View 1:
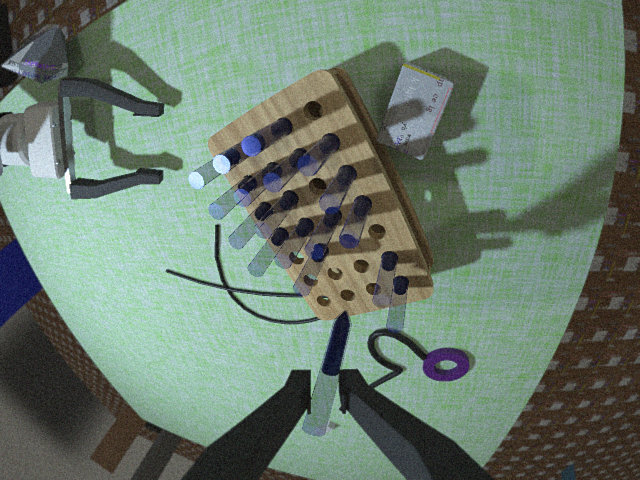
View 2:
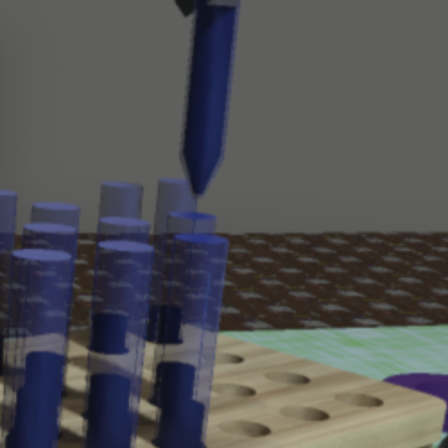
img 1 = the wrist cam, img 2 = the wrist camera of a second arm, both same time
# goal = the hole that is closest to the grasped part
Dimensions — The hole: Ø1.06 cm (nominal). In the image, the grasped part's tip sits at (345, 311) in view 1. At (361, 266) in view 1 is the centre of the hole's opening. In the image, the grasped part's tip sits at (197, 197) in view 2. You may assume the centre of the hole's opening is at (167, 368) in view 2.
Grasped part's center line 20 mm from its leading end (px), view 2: (206, 104)

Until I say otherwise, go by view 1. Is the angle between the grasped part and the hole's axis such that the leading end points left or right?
Left

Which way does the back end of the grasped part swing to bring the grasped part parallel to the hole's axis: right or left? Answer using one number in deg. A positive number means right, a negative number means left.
-2.8

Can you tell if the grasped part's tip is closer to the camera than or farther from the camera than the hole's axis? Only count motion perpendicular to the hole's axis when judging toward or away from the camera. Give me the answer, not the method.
Farther

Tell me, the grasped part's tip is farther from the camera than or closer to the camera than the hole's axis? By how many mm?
3 mm farther
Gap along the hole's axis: 39 mm
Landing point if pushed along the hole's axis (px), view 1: (358, 268)

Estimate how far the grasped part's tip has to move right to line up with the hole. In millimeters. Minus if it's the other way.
1
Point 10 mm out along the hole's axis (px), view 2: (171, 326)
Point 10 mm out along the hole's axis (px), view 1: (358, 275)
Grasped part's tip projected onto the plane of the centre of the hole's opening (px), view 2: (178, 370)
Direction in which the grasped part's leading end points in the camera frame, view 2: [-0.06, 0.96, 0.27]
